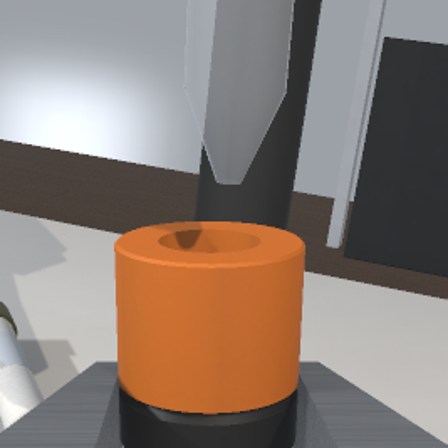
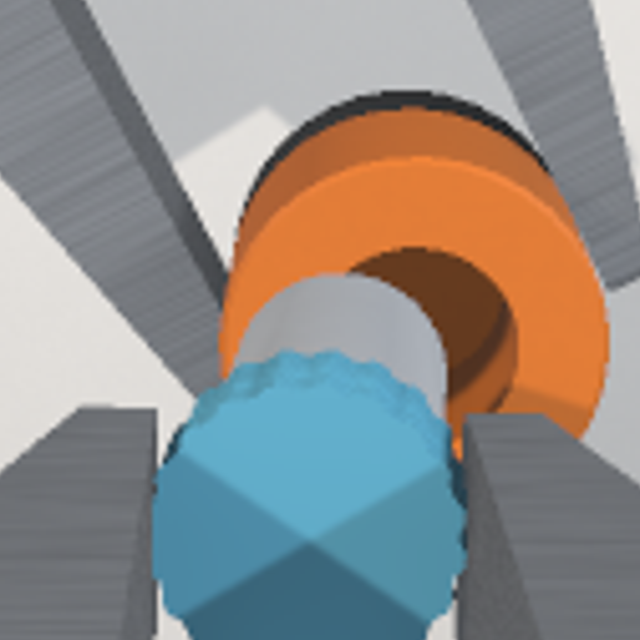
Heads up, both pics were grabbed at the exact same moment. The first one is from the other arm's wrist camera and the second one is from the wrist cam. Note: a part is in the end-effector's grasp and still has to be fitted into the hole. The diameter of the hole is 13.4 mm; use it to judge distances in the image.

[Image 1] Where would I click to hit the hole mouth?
x=209, y=240
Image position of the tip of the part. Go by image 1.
x=228, y=182
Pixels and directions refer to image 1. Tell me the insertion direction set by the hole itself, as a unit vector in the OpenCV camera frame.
[0.00, 0.93, 0.38]
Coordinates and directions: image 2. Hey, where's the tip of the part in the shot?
x=350, y=331
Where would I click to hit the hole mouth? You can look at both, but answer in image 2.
x=413, y=350
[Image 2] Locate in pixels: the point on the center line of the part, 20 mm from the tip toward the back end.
x=331, y=418
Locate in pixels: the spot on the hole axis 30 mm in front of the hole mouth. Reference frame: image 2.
x=428, y=487
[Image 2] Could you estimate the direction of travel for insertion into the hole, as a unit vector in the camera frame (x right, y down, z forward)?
[0.05, -0.31, 0.95]
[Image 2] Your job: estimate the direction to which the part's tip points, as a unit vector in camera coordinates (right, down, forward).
[0.11, -0.31, 0.95]
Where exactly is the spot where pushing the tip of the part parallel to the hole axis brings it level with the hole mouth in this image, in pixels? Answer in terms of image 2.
x=350, y=300
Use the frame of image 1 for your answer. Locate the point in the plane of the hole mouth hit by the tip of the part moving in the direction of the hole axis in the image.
x=227, y=249
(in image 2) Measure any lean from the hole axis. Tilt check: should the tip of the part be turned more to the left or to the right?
left
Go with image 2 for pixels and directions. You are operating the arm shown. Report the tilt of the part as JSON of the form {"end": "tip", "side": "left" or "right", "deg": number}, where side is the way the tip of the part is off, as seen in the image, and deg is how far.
{"end": "tip", "side": "right", "deg": 3}
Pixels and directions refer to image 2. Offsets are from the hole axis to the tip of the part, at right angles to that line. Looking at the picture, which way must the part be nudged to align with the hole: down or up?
Down
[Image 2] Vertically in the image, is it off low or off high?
High
